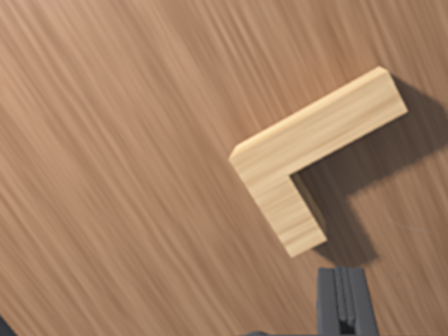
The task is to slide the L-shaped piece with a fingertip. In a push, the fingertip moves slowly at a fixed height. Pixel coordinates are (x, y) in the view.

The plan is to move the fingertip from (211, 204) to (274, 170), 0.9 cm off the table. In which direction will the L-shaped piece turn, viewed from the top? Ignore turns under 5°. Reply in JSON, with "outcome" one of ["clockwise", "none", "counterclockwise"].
{"outcome": "none"}
